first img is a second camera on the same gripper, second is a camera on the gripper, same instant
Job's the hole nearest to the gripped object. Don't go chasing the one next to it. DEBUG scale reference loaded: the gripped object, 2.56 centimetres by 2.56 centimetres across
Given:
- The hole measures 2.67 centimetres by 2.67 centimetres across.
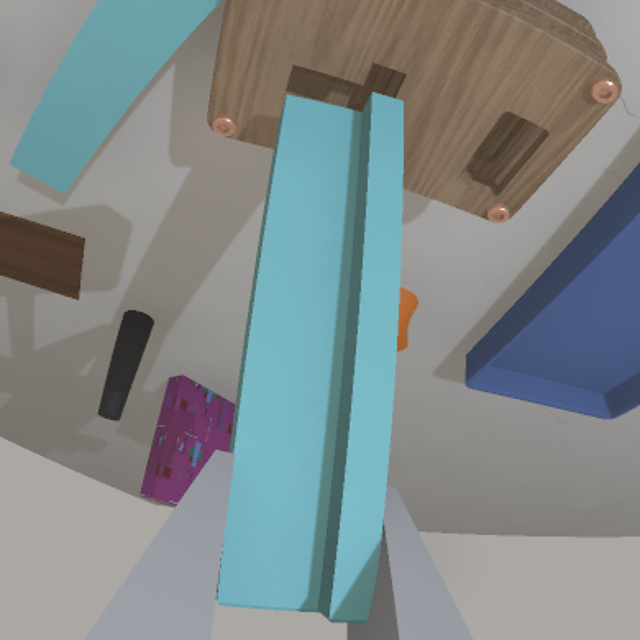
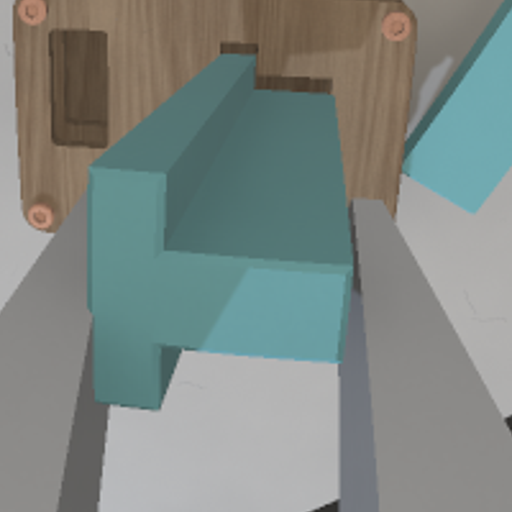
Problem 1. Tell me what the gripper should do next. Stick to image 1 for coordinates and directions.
Swing the gripped object's back end 3.7° left and 10.1° to the near side, pivoting on its tip. Then push it straight in.
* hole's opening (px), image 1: (338, 96)
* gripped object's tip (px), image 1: (334, 118)
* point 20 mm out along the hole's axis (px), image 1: (329, 144)
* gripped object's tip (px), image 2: (276, 113)
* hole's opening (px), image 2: (275, 99)
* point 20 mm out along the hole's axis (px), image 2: (277, 129)
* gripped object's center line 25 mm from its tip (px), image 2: (269, 135)
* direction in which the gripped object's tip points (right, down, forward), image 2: [0.11, -0.13, 0.99]
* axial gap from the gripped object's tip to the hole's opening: 0.96 cm
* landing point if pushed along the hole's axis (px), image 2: (274, 99)
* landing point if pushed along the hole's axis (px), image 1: (338, 96)
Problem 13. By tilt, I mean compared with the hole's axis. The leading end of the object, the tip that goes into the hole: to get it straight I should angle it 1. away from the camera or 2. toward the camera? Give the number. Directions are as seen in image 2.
2
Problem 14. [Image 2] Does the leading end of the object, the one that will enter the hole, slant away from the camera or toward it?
away
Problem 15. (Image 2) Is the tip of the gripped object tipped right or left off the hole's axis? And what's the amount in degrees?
3.8° right
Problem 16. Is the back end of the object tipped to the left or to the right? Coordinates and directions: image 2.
left
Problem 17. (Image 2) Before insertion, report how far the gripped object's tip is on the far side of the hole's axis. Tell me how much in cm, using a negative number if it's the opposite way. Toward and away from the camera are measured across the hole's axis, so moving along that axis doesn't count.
0.00
